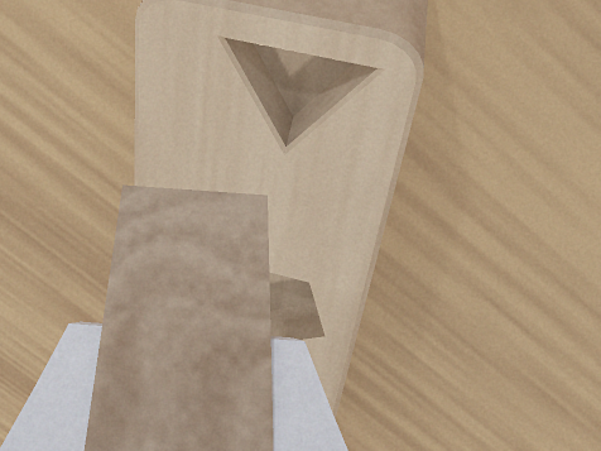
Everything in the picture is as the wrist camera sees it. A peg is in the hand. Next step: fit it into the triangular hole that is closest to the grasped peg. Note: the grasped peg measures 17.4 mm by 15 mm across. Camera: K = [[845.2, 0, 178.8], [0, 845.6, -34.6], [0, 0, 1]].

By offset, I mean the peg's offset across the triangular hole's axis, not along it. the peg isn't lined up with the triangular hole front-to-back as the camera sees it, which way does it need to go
forward, toward the camera

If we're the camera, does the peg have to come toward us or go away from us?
toward us

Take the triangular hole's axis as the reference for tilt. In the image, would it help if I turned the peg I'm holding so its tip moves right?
Yes

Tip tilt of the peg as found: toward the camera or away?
As found, the tip is tilted 2° toward the camera.

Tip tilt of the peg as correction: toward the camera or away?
As correction, the tip should be tilted 2° away from the camera.

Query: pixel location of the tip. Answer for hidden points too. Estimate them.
[193, 215]

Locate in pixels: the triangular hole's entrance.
[294, 88]

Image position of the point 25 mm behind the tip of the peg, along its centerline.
[180, 426]

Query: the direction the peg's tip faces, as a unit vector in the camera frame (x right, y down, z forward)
[0.06, -0.60, 0.79]

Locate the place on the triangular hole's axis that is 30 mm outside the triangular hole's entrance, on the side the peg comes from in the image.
[251, 260]

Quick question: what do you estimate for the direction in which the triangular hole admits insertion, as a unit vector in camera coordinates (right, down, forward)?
[0.27, -0.53, 0.80]

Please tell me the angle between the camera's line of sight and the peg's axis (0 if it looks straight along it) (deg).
54°

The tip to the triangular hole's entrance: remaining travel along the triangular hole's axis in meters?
0.024 m

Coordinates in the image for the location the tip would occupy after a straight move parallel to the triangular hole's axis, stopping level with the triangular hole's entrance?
[235, 88]

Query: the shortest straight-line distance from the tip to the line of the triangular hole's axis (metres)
0.009 m

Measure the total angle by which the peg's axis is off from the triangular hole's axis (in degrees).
13°
